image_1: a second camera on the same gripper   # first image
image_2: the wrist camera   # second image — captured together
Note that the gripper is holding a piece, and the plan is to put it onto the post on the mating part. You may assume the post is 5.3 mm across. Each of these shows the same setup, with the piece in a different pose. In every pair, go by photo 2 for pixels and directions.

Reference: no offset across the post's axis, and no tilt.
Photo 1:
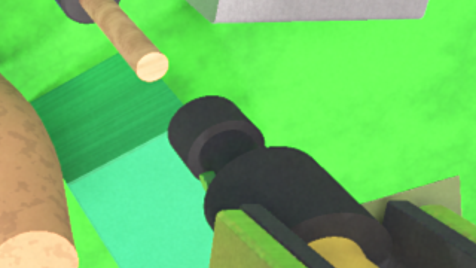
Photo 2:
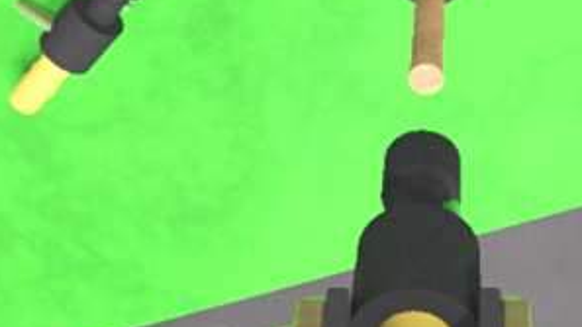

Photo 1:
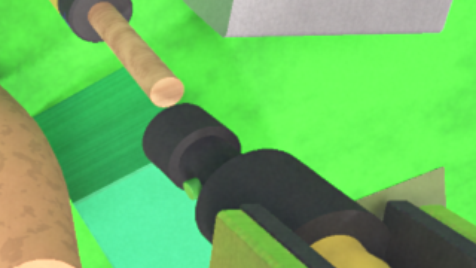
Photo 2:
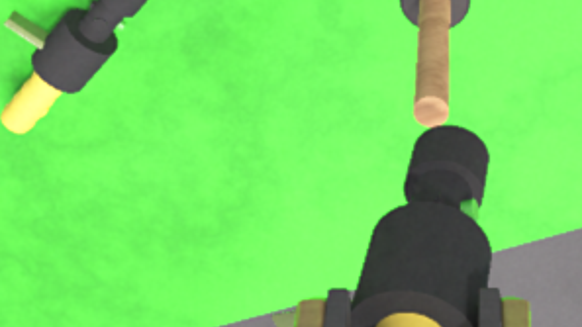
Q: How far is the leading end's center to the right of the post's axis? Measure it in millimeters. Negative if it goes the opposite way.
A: 3.0

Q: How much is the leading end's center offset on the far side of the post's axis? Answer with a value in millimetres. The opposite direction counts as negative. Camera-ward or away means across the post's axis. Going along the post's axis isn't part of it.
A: -1.0
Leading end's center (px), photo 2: (451, 155)

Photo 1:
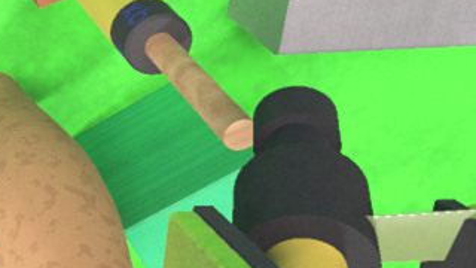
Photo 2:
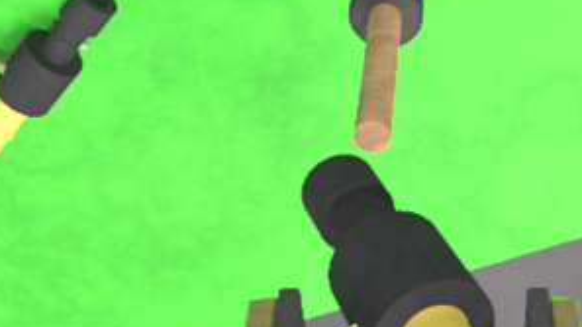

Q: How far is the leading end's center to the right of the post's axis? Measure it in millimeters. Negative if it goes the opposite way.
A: -3.8

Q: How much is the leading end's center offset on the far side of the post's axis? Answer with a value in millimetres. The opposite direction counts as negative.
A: 5.8
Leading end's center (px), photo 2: (337, 187)

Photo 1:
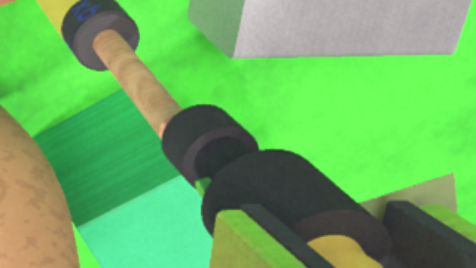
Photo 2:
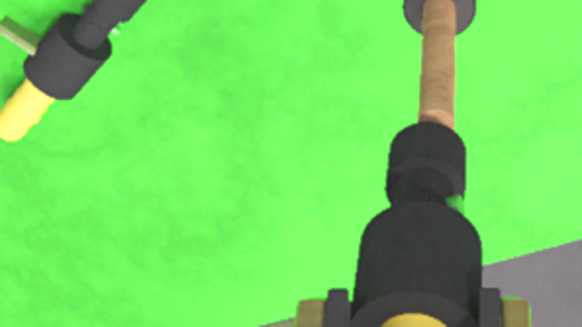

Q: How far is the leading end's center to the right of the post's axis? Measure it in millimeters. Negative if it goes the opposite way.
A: -1.0

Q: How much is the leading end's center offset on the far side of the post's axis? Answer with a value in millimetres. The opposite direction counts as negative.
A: 1.4
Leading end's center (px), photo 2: (427, 151)

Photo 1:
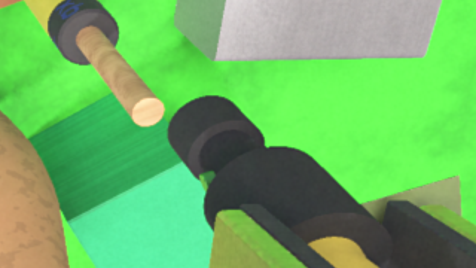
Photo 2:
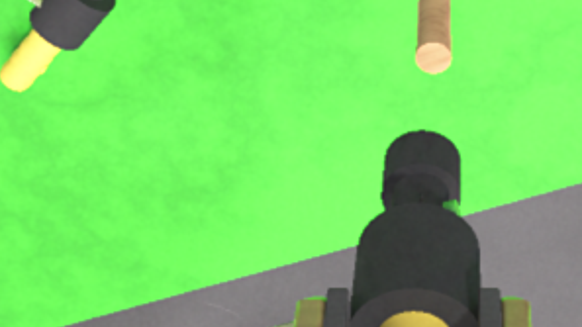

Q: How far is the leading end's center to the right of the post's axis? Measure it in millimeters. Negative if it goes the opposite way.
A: -1.2

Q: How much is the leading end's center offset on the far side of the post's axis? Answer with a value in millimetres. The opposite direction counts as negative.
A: 5.9
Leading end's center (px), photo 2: (422, 160)

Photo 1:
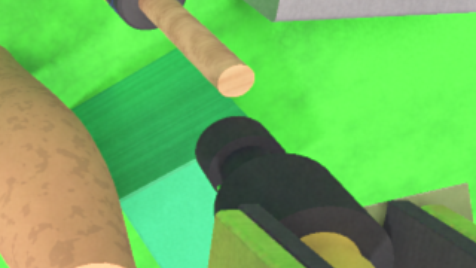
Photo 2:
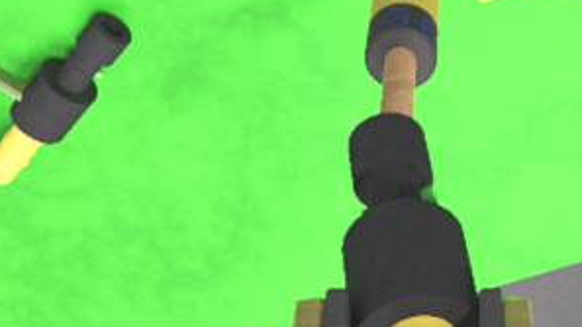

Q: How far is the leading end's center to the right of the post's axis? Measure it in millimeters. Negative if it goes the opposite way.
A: -1.0

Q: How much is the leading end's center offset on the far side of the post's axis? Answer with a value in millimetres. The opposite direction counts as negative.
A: -9.5
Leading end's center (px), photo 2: (386, 141)
